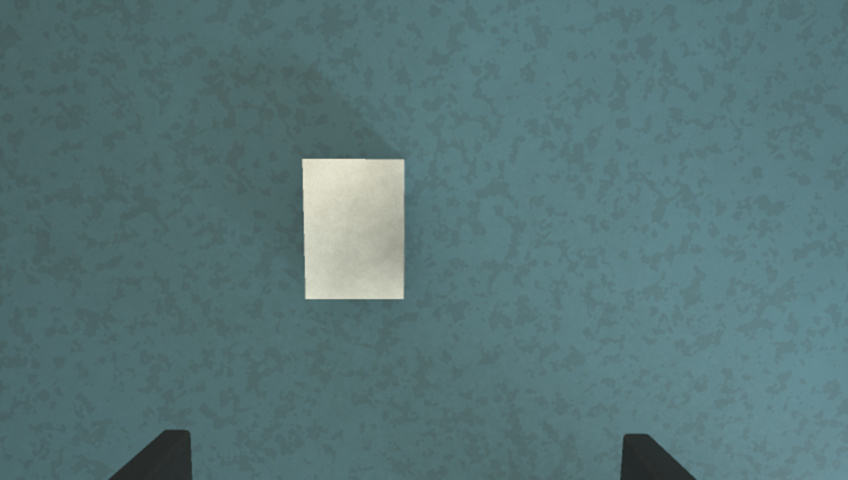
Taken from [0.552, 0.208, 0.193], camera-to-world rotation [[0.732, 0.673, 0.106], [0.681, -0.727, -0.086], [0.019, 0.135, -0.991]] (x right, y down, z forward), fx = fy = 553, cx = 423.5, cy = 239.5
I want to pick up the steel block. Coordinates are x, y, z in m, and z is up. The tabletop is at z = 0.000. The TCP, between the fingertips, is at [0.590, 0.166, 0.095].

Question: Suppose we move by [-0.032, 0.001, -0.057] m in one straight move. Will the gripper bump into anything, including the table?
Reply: No

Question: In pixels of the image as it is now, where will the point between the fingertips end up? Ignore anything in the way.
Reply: [329, 284]

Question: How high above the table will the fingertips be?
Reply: 0.037 m
